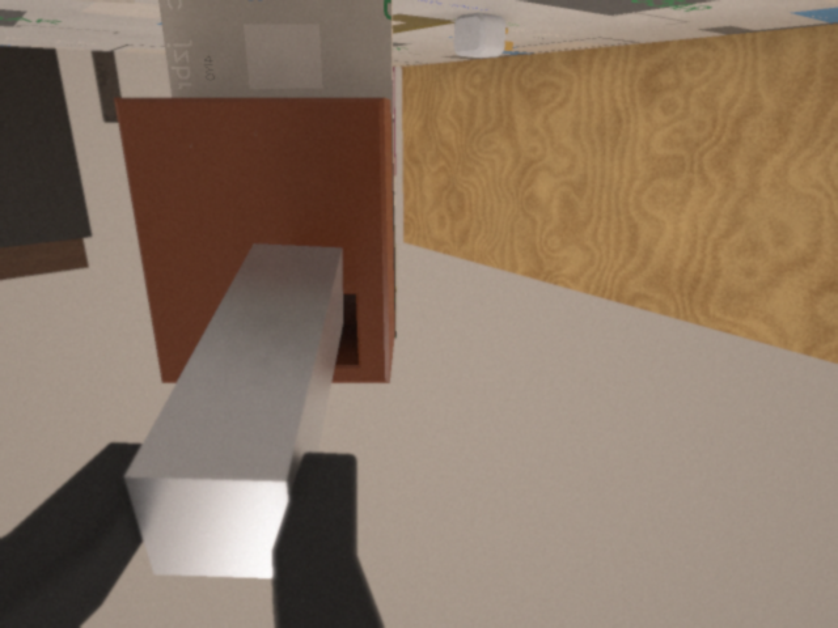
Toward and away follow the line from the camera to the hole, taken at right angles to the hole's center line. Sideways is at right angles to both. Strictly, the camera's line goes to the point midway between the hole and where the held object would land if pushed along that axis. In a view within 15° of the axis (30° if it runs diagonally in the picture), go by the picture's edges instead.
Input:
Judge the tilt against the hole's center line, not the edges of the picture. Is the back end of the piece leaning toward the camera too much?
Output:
No
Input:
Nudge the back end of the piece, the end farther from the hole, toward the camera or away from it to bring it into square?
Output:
Toward the camera
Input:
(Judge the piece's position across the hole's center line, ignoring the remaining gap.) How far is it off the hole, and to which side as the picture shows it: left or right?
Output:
10.0 mm to the left
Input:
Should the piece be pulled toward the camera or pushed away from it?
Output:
pushed
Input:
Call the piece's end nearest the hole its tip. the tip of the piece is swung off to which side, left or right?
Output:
left
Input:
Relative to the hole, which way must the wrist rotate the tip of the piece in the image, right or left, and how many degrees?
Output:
Right, 6.7 degrees
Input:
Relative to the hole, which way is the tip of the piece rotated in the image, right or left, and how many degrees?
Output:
Left, 6.7 degrees
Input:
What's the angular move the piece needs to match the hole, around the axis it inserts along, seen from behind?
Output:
3.4 degrees counterclockwise
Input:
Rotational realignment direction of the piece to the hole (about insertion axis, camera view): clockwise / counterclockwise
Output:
counterclockwise
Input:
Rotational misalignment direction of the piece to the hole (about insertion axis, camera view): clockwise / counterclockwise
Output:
clockwise
